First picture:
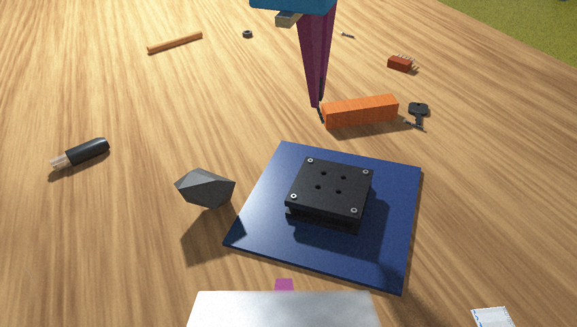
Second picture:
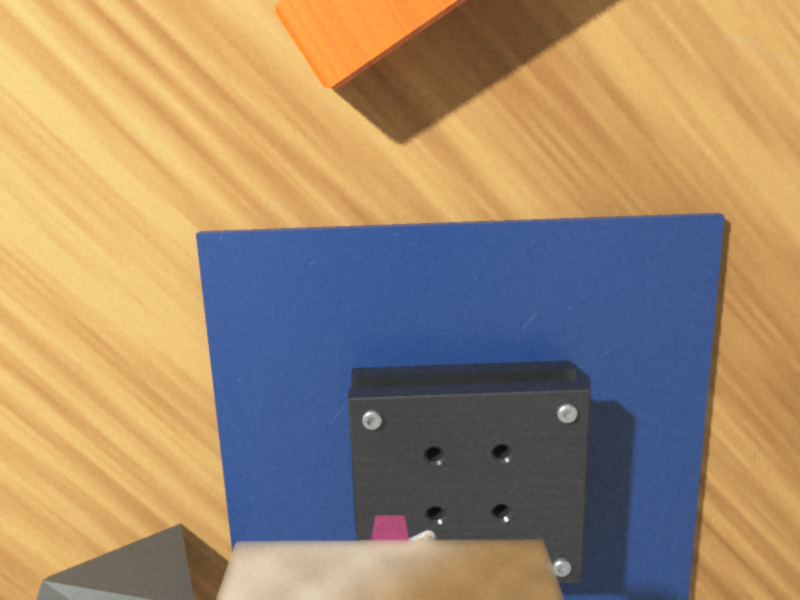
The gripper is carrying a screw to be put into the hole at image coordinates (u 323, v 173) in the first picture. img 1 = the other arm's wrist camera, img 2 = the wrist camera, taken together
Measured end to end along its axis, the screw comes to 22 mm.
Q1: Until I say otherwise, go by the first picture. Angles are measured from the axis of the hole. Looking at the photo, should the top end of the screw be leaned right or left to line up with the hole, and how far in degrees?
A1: Right, 22°
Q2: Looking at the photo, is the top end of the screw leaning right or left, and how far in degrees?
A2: Left, 22°
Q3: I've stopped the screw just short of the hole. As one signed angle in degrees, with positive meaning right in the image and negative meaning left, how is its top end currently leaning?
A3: -22°
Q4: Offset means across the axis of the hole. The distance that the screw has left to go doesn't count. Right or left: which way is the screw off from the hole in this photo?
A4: It's off to the left.
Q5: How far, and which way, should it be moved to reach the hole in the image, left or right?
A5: 1.4 mm right
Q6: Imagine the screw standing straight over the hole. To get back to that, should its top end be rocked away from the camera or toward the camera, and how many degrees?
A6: Toward the camera, 28 degrees.
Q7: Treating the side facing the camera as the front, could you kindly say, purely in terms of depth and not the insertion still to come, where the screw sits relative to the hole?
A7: Behind it
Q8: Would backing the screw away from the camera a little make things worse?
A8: Yes
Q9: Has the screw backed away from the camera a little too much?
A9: Yes
